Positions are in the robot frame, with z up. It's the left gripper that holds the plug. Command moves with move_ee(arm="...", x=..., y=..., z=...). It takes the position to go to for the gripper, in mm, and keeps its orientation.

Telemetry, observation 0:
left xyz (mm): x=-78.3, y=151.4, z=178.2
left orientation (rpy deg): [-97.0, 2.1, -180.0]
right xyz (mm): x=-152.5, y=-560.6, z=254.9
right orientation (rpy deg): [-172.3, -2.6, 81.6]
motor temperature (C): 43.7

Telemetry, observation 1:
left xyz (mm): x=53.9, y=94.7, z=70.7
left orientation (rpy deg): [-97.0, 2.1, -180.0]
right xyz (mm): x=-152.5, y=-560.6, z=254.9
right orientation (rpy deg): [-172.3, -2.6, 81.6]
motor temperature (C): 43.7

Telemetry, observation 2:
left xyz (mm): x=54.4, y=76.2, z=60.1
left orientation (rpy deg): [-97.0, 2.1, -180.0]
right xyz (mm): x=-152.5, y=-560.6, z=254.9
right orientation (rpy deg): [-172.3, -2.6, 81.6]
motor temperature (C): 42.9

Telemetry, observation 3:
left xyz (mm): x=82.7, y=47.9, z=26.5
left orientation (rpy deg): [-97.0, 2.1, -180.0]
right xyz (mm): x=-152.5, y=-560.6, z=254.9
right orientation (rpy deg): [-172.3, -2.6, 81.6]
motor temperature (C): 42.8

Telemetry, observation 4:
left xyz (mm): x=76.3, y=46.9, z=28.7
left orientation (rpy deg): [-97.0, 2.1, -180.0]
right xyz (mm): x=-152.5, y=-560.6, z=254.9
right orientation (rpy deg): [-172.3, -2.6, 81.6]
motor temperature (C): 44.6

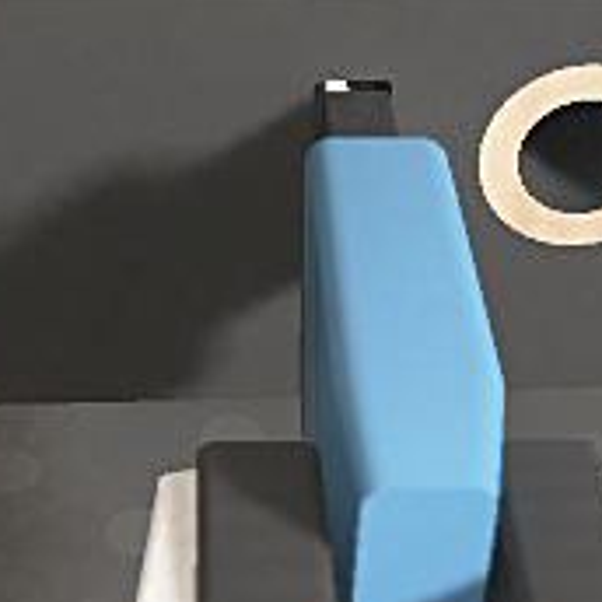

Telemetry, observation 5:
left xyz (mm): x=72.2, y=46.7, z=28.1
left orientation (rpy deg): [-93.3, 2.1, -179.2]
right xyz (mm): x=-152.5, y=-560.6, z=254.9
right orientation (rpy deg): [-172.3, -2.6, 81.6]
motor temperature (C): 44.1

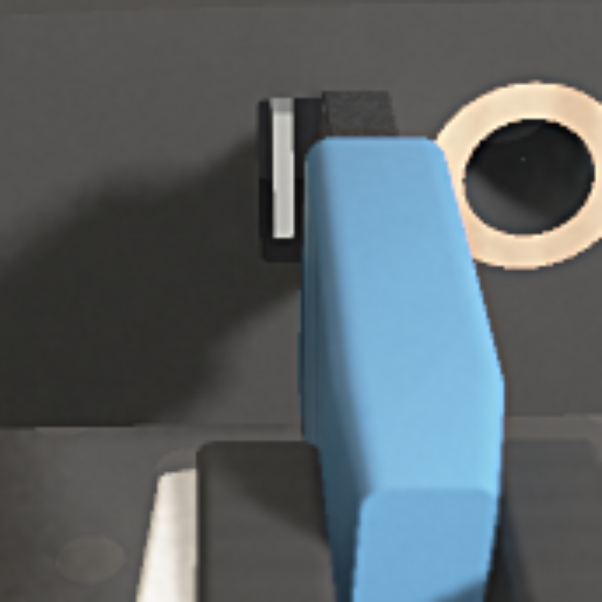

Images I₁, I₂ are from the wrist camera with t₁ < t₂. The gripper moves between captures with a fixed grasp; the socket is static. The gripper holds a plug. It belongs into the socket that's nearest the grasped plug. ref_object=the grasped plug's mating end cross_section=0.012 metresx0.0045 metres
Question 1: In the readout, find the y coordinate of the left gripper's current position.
46.7 mm
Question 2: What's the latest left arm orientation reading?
[-93.3, 2.1, -179.2]
